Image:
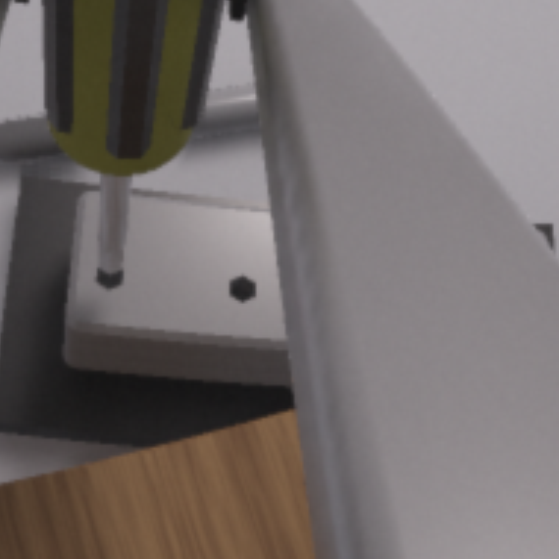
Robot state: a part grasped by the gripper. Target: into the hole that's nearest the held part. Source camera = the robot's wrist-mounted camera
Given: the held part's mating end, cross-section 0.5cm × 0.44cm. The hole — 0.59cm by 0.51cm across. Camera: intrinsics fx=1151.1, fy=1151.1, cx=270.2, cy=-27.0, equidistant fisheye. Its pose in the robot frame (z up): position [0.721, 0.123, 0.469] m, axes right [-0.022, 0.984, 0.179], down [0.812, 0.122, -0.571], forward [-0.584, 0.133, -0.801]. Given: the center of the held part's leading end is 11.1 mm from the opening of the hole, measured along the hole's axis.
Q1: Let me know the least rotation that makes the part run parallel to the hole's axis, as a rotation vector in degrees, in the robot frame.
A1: [-2, 3, 0]

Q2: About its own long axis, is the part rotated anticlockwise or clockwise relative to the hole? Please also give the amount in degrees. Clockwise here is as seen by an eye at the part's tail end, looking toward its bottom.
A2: Unclear from this view: somewhere between 4° clockwise and 25° anticlockwise. I'd look again from closer, or from another side.

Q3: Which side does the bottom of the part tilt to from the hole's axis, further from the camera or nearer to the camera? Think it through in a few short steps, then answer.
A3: Bottom at [110, 262]
50 mm back along its center line: [119, 124]
If it were straight, that would be at [130, 140]
The difference has a component of 14.7 px further from the camera
At about 6.14 px/mm, that's 14.7 / 6.14 = 2.4 mm
Its tail end leans asin(2.4 / 50) = 3° that way, so its bottom points nearer to the camera
=> nearer

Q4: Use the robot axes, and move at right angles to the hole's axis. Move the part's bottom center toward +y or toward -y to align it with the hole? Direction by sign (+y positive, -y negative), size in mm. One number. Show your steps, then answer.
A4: Move to the right ≈ 0.3 mm, along [0.07, 1.00, 0.00]
Move further from the camera ≈ 1.5 mm, along [-1.00, 0.07, 0.00]
y: 0.3 × 1.0 + 1.5 × 0.07 = 0.4 mm
=> 0.4

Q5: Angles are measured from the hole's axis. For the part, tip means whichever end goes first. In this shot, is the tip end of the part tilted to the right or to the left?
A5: It's tilted to the right.

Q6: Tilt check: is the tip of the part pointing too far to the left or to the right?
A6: right

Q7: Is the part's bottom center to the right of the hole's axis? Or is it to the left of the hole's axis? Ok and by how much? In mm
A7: left, 0.3 mm
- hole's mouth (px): [109, 276]
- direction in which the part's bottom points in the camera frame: [-0.15, 0.62, 0.77]
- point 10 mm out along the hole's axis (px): [112, 257]
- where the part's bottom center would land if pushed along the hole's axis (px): [107, 282]
